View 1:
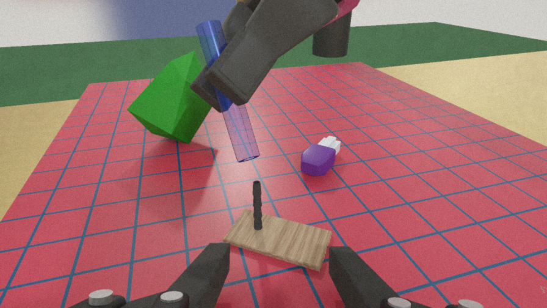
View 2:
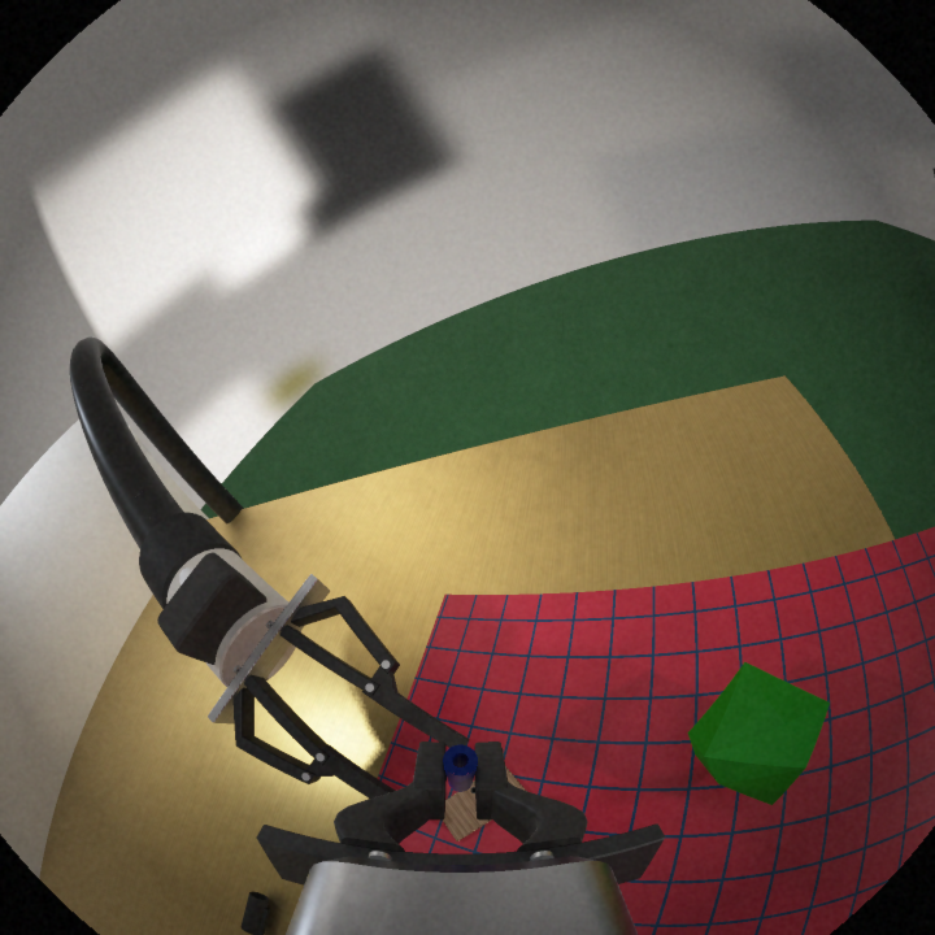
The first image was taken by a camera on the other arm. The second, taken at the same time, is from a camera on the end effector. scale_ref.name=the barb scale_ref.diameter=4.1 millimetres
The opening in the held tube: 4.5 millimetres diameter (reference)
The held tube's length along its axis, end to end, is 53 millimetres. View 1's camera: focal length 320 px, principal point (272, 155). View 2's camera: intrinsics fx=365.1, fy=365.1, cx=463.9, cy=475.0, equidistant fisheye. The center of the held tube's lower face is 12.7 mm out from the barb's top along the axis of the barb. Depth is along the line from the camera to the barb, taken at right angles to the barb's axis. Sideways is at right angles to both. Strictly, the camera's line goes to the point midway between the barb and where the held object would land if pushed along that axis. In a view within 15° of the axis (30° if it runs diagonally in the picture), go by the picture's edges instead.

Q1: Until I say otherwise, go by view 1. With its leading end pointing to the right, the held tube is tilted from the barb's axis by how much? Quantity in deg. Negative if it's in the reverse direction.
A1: +15

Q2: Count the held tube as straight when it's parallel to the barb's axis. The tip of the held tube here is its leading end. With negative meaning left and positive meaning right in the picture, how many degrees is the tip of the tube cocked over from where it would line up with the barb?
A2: 15°
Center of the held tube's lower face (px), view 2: (460, 781)
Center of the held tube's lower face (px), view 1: (248, 158)
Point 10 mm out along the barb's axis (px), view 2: (463, 788)
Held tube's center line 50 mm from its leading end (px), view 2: (460, 762)
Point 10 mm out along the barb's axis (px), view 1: (256, 162)
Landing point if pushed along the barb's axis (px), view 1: (250, 184)

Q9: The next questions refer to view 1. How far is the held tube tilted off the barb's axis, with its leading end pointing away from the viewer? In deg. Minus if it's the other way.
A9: -23

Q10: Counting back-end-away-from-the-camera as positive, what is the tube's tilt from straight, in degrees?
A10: 23 degrees
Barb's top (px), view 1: (256, 182)
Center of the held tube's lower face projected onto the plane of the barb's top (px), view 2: (474, 783)
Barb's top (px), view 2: (473, 790)

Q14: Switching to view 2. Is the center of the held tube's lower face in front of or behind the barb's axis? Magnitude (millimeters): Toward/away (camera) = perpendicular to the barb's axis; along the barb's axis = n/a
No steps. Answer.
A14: Behind, 0.5 mm
